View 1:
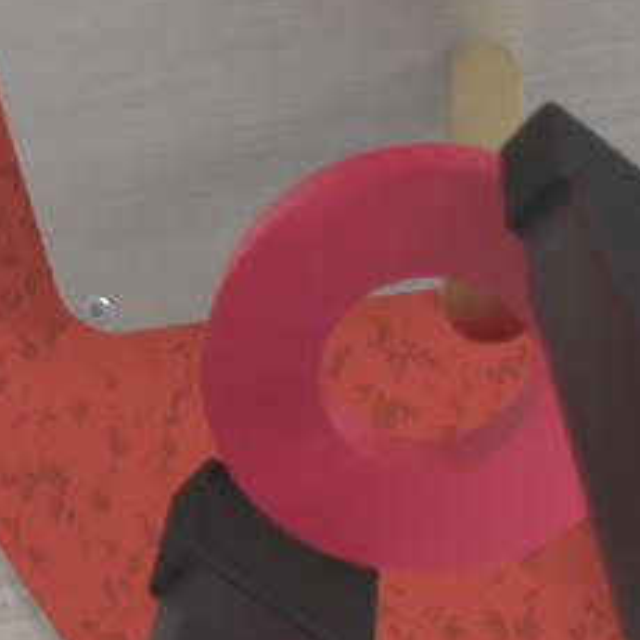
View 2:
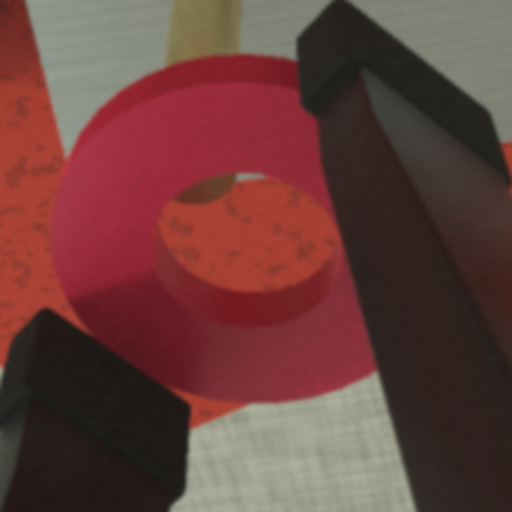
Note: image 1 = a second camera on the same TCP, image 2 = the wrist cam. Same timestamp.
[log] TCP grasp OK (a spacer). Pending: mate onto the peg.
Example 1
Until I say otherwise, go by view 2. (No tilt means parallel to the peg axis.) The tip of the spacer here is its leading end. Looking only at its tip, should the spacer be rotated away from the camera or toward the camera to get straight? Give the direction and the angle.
Away from the camera, 4°
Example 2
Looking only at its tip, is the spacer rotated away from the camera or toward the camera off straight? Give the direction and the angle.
Toward the camera, 4°
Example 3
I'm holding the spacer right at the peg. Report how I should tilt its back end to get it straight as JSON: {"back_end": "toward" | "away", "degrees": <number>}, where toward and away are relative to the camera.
{"back_end": "toward", "degrees": 4}
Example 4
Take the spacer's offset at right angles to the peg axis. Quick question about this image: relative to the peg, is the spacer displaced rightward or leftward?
It's displaced rightward.
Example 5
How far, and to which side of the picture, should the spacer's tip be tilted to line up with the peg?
3° to the left
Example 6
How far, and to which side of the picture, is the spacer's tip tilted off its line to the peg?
3° to the right
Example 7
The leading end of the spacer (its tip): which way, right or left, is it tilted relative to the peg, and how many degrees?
Right, 3°
